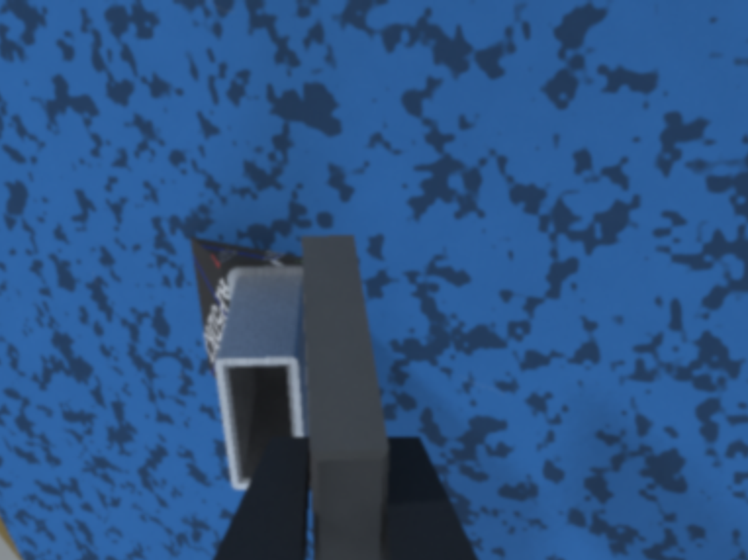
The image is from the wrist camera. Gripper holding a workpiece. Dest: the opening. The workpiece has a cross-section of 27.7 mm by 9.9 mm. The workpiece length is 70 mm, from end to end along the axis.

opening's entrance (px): [263, 427]
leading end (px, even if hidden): [328, 299]
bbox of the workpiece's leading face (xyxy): [306, 237, 349, 356]
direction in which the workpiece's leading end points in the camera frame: [-0.07, -0.62, 0.78]
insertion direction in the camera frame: [-0.01, -0.61, 0.79]

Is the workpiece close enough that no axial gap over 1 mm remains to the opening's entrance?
yes
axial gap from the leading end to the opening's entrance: 0.5 mm
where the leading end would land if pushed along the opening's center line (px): [328, 298]
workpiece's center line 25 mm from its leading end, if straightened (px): [326, 362]

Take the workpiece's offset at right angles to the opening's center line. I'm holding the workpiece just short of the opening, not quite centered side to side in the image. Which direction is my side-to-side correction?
Leftward.

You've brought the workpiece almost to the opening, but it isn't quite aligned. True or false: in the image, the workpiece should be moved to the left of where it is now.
True

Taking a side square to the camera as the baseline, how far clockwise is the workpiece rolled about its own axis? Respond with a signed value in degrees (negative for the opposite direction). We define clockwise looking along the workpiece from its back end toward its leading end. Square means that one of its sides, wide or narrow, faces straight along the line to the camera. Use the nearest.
4

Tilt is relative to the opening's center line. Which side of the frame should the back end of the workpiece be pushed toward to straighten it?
Left

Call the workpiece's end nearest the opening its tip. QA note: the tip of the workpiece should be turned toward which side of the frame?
Right

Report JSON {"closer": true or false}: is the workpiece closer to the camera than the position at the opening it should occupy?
{"closer": true}

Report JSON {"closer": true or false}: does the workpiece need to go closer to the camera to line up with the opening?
{"closer": false}
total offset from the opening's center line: 34.9 mm
